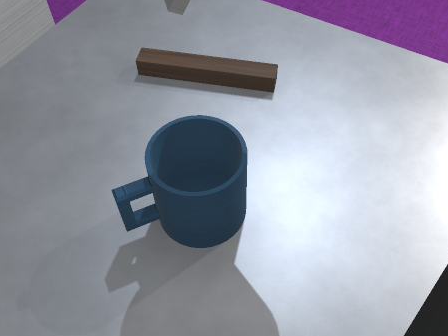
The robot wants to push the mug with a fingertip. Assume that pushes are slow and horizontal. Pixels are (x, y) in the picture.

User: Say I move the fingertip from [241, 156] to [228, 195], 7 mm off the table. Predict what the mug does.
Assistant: It slides, and turns clockwise by about 20° (seen from above).

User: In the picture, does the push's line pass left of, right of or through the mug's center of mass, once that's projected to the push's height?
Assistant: Right of it

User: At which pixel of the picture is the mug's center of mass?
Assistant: [192, 190]
